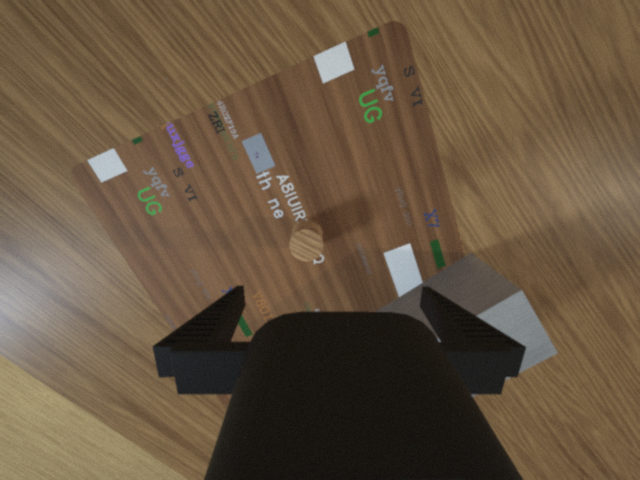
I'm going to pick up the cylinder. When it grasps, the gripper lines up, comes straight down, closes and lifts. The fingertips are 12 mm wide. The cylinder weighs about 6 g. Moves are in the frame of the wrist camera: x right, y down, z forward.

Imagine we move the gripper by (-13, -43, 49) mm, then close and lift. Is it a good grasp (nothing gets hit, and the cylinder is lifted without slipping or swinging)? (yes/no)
no

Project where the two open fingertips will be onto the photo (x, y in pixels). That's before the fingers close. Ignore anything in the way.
(244, 219) and (378, 220)

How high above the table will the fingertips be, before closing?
12 mm

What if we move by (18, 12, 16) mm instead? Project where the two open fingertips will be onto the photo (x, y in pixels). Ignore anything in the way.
(283, 311) and (442, 312)

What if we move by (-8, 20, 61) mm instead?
(255, 307) and (382, 308)

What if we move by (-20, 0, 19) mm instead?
(218, 289) and (376, 290)

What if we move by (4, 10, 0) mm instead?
(252, 315) and (428, 315)
